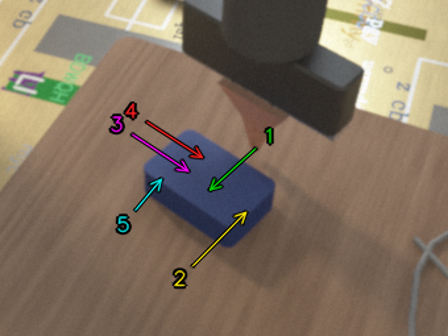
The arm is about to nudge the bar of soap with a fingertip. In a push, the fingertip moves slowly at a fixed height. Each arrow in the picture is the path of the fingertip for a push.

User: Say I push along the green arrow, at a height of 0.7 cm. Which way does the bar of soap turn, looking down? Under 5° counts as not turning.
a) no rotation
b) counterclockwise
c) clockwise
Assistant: a
